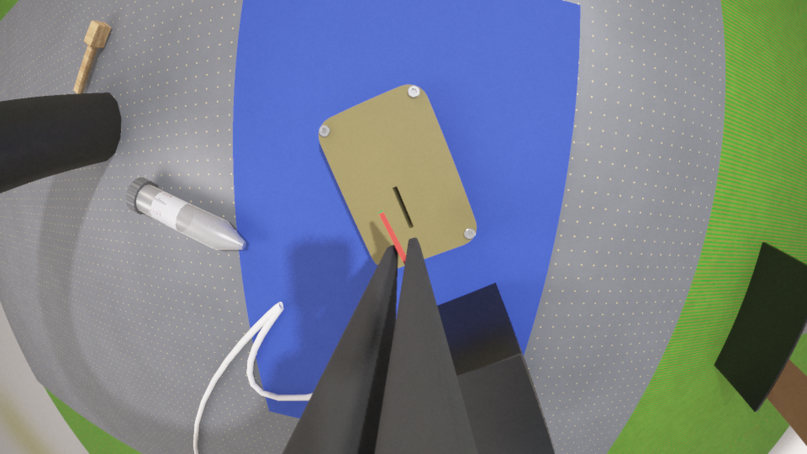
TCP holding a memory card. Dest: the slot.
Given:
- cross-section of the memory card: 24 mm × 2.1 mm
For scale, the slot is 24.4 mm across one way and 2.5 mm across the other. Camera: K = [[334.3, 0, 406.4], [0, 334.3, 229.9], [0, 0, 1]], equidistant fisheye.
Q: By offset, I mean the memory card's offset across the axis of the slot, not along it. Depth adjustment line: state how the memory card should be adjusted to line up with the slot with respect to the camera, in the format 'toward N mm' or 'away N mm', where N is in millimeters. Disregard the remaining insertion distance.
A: toward 4.3 mm
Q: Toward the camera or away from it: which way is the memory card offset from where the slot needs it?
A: Away
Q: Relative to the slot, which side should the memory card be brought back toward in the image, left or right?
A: Right
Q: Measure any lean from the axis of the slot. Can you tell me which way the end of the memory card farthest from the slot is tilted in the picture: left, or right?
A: Right
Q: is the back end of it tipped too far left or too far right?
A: right
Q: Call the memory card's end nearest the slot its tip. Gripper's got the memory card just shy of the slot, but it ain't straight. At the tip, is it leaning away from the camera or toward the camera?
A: Toward
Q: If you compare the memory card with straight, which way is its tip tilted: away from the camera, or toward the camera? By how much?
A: Toward the camera, 15 degrees
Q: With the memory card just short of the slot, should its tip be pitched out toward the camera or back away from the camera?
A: Back away from the camera
